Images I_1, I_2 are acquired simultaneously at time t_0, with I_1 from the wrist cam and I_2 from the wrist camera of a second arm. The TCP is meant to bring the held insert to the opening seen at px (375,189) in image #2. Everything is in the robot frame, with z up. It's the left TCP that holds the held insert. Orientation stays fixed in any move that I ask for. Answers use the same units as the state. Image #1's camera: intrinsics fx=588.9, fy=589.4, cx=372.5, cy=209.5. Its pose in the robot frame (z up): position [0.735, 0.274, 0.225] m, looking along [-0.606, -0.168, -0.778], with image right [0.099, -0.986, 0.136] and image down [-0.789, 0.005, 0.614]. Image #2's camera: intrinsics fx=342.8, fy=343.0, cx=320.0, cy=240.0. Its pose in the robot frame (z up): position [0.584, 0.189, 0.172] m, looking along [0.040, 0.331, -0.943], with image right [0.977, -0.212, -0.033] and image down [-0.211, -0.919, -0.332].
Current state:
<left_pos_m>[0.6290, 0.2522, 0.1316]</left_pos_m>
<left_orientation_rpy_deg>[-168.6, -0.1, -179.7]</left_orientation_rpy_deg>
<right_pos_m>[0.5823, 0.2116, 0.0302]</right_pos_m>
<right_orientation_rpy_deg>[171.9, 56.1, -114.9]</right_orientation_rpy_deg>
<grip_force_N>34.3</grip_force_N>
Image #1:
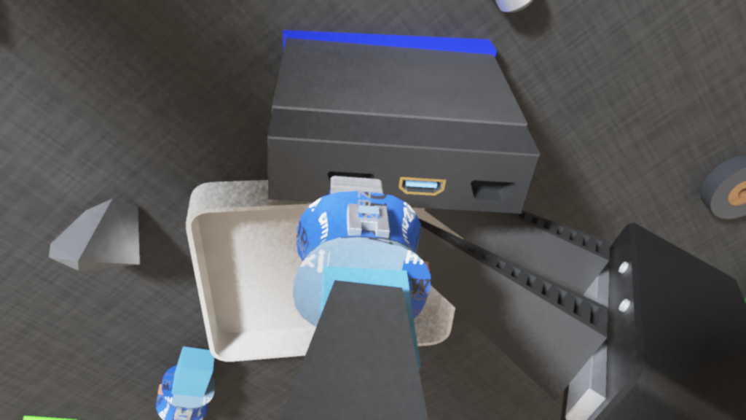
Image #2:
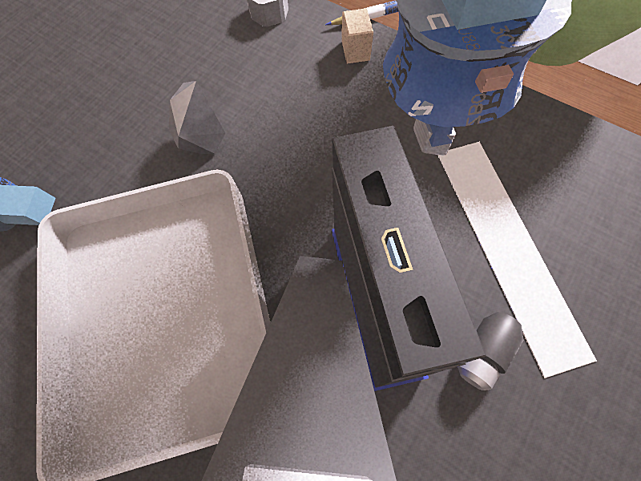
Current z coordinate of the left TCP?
0.1316 m
